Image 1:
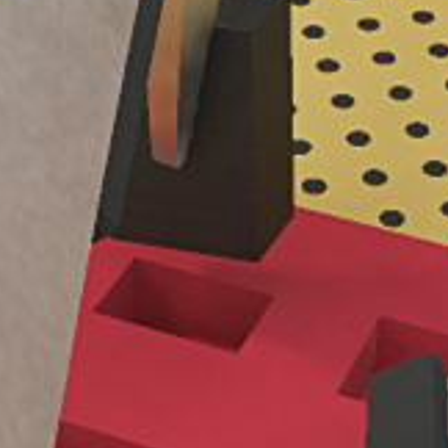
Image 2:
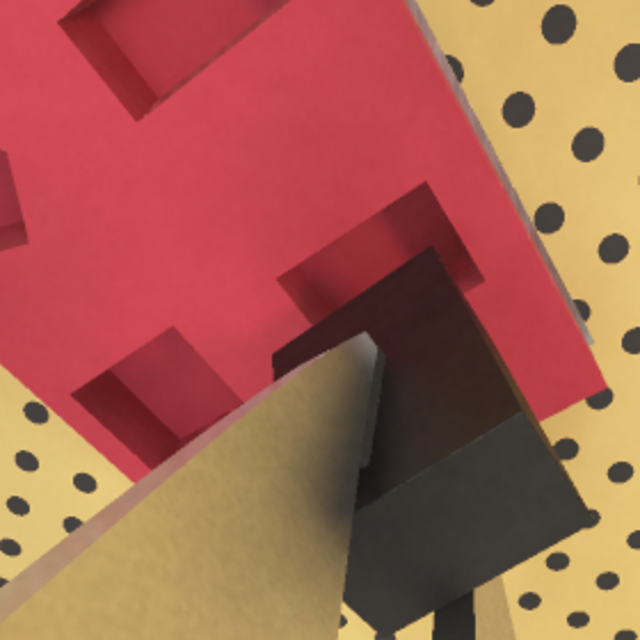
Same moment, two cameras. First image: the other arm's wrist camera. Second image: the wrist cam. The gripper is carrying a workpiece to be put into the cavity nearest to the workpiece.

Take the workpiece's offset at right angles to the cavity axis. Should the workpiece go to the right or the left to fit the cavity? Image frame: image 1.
It should go to the left.

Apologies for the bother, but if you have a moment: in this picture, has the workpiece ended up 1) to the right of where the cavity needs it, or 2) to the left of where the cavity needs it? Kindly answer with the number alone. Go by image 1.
1

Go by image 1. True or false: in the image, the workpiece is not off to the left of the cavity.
True

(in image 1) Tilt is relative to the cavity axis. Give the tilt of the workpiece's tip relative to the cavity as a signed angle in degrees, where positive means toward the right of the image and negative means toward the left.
+5°

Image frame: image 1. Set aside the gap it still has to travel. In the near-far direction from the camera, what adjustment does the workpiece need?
Move it nearer the camera.

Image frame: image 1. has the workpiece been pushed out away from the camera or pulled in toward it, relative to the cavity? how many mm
pushed out away from the camera, 2 mm

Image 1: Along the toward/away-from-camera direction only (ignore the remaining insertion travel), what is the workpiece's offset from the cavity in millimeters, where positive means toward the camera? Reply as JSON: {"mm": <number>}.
{"mm": -2}

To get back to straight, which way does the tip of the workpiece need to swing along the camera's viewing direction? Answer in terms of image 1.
Away from the camera

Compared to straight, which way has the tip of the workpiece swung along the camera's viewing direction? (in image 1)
Toward the camera

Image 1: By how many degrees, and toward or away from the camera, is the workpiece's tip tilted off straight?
6 degrees, toward the camera.
